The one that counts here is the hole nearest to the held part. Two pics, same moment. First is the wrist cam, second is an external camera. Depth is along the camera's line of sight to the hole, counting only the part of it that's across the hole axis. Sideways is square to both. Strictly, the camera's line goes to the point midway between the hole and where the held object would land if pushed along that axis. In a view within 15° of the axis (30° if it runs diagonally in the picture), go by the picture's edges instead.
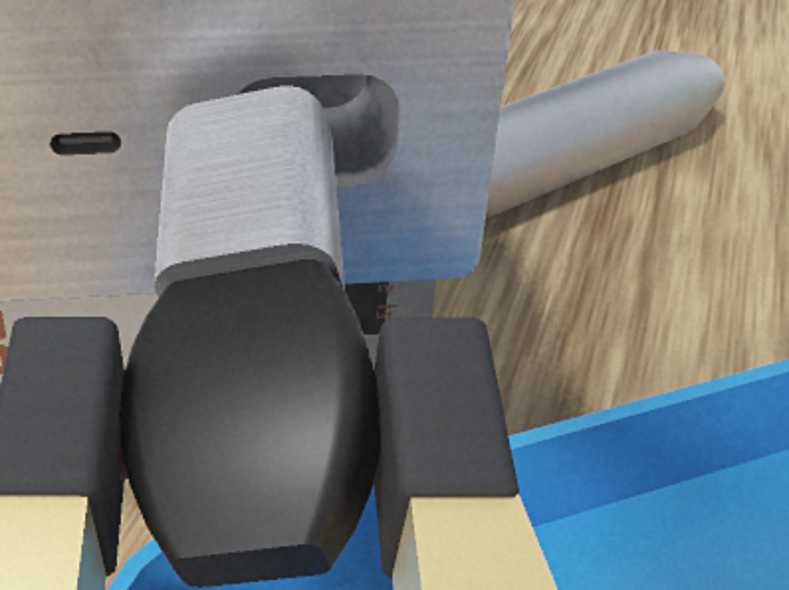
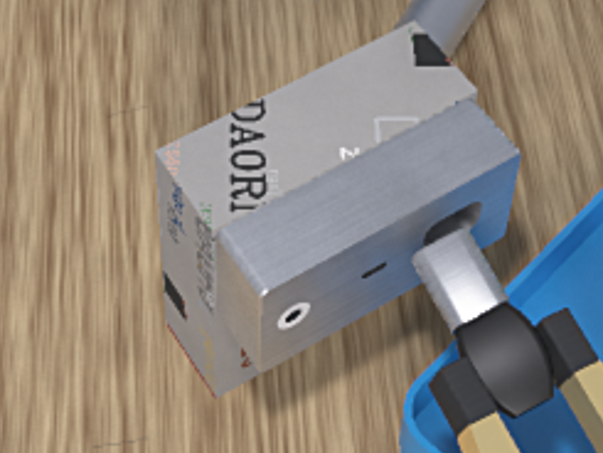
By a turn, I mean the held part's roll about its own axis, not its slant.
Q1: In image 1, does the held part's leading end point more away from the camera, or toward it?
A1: away

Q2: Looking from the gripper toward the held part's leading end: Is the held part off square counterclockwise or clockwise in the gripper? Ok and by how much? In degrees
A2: counterclockwise, 15.3°

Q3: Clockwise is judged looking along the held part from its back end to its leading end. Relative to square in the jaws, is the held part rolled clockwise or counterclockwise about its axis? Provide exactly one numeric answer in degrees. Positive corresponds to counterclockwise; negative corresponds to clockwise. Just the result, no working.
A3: 15.3
